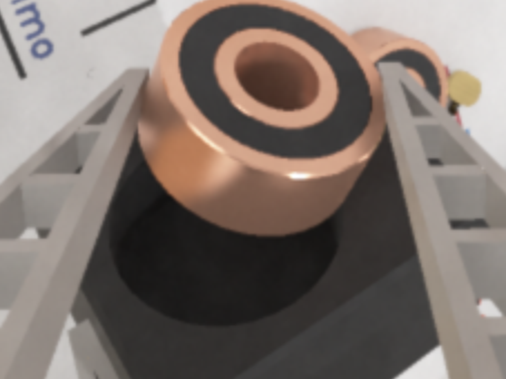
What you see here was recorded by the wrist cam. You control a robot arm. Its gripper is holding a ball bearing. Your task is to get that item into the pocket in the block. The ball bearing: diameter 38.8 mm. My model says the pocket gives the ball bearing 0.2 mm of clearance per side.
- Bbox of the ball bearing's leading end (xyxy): [138, 51, 353, 234]
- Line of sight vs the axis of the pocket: 36.2°
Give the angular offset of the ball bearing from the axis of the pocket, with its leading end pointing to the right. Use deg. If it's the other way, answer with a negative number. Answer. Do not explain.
-19.9
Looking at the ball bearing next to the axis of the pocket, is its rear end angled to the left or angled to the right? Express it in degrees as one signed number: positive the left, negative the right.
-19.9
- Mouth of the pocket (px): x=226, y=215
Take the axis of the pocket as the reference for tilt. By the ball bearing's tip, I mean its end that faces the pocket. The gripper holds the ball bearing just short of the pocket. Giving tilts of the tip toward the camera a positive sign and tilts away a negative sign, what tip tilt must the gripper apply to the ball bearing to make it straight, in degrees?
+3.4°
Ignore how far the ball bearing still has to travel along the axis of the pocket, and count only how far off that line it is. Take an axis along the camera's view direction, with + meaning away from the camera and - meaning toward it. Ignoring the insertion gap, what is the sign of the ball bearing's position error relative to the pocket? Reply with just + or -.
+
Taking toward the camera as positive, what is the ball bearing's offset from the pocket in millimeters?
-10.4 mm
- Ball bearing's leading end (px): x=249, y=134
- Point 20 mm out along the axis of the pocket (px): x=217, y=135
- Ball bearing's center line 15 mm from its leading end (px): x=276, y=77
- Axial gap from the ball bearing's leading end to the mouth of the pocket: 7.3 mm
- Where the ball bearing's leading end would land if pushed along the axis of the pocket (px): x=251, y=162
